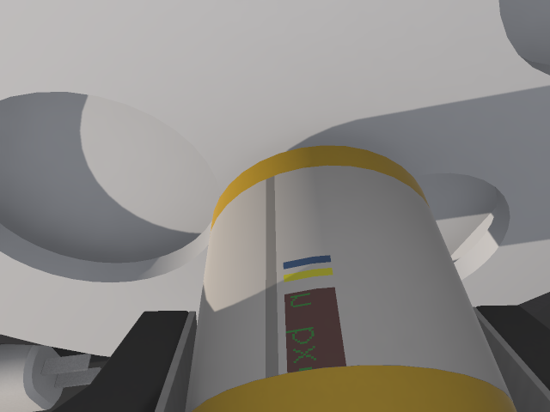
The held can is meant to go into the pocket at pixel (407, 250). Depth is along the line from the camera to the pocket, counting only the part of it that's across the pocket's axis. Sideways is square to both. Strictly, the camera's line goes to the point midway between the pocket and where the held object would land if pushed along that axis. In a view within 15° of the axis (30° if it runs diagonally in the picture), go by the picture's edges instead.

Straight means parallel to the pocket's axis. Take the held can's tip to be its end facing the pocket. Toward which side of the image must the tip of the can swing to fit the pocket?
Left
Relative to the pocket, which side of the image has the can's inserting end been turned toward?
Right
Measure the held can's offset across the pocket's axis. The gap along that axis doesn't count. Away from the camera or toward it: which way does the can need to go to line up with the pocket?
away
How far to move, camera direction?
26 mm away from the camera.
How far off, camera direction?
26 mm too close to the camera.
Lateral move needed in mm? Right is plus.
18 mm
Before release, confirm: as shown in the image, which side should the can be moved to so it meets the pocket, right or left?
Right
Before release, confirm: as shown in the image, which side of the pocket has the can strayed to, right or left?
Left
